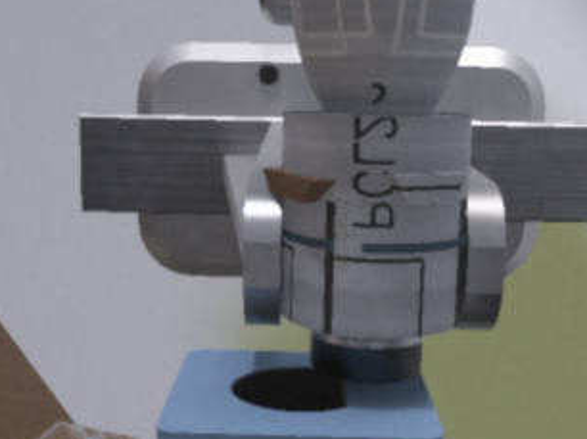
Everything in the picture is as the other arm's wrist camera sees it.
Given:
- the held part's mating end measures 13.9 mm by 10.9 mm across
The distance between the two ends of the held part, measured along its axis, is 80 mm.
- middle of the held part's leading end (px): (367, 365)
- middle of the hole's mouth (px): (300, 388)
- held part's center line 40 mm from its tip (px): (379, 25)
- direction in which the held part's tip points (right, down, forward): [-0.02, 0.98, 0.18]
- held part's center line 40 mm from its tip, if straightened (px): (379, 25)
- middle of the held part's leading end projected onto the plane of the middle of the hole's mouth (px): (366, 383)
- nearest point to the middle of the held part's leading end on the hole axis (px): (300, 370)
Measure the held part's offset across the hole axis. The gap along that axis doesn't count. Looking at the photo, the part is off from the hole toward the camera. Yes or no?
No
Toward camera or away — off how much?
2.8 mm away from the camera.
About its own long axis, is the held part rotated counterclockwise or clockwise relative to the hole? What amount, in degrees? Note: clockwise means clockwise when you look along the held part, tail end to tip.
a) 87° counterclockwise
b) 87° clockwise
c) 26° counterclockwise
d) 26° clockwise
c
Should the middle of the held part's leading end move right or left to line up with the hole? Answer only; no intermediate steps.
left
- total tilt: 0°
